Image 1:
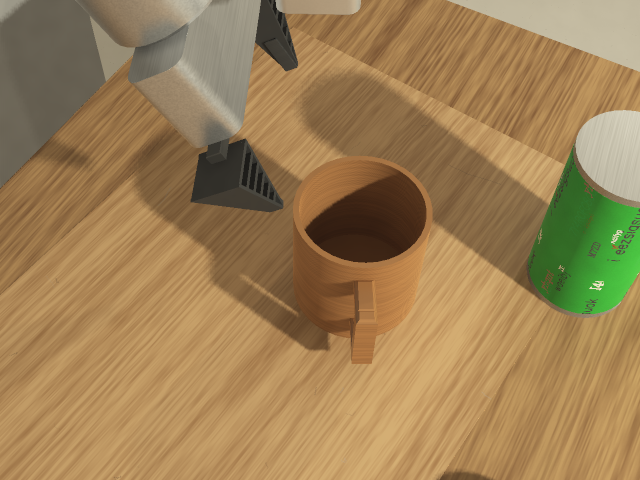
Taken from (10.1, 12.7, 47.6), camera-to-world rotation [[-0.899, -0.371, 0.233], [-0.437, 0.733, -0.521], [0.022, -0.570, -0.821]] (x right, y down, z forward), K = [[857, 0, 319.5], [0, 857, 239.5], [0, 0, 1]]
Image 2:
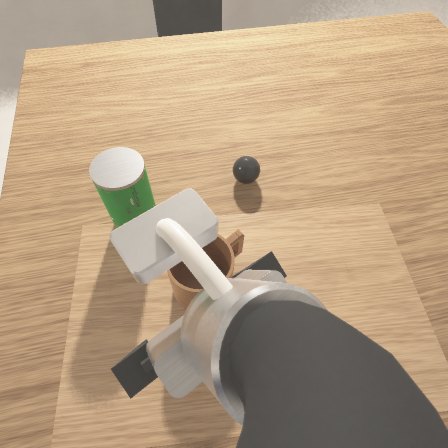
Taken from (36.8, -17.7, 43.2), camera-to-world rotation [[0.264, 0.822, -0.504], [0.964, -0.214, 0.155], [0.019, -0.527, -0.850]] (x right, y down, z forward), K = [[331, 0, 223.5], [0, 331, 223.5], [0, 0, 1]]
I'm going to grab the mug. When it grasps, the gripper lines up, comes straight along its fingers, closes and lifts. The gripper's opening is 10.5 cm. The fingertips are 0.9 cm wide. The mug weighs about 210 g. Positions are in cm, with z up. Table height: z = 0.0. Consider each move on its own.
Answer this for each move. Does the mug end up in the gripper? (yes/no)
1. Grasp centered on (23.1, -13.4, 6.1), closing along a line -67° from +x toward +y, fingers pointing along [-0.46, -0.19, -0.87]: no
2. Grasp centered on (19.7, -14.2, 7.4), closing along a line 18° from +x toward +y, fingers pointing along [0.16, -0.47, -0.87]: yes
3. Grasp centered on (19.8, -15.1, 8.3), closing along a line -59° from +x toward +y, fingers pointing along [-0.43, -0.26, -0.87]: no
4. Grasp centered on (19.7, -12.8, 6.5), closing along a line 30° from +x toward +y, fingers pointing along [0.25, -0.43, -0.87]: yes
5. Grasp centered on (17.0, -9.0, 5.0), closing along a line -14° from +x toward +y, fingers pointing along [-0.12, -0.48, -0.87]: no
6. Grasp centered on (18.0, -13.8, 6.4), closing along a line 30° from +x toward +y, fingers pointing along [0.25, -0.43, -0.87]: yes
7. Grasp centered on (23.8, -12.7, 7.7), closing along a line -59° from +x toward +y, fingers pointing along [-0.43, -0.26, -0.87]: no
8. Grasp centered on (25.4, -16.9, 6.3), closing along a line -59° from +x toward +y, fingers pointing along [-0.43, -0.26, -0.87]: no
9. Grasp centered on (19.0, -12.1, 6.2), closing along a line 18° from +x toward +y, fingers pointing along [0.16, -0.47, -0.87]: yes
